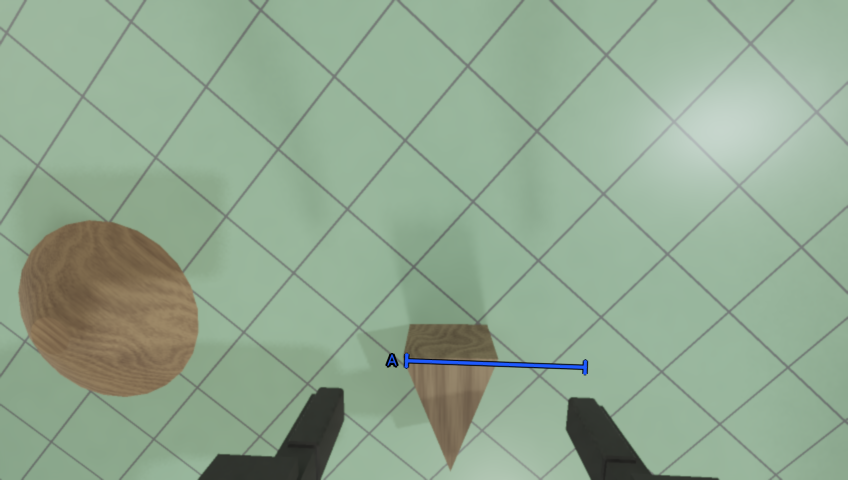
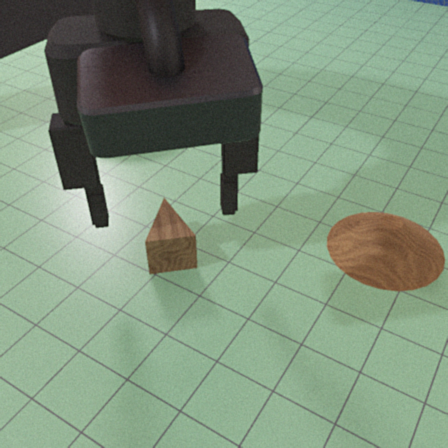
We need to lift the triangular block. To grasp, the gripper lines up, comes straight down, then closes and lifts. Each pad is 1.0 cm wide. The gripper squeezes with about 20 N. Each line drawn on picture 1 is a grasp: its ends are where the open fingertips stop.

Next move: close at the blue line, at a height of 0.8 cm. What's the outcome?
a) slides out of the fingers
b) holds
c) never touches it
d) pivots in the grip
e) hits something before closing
b
